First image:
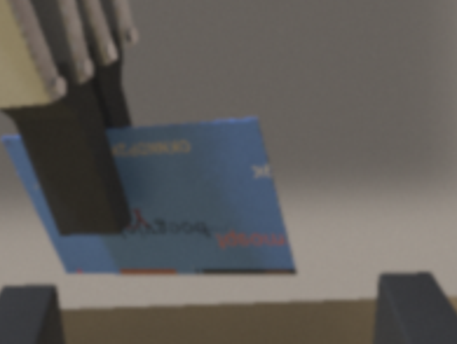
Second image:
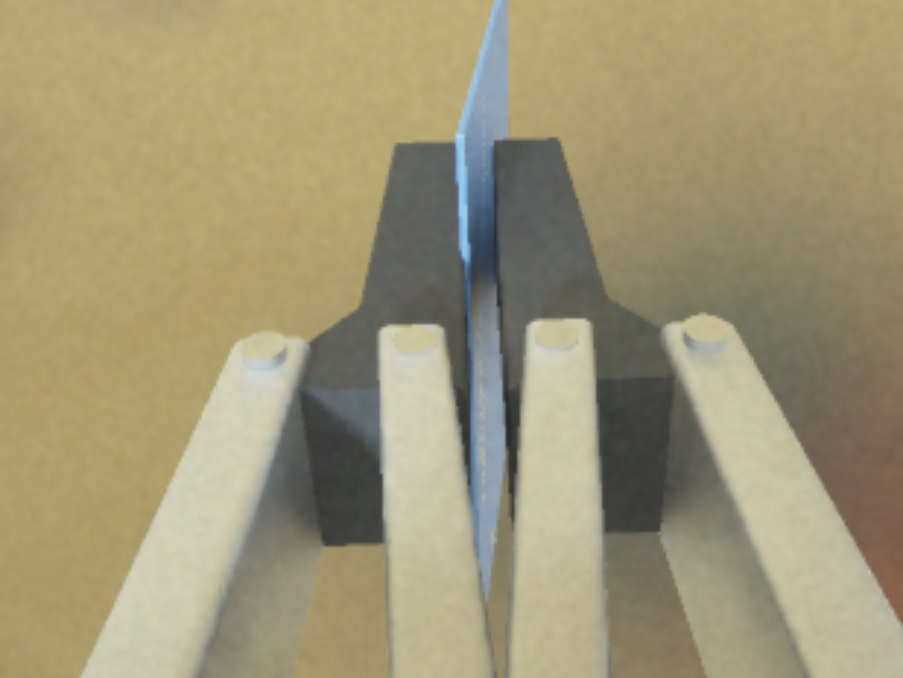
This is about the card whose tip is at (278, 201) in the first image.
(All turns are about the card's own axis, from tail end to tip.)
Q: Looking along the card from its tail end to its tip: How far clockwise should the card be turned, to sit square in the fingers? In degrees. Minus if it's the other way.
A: -8
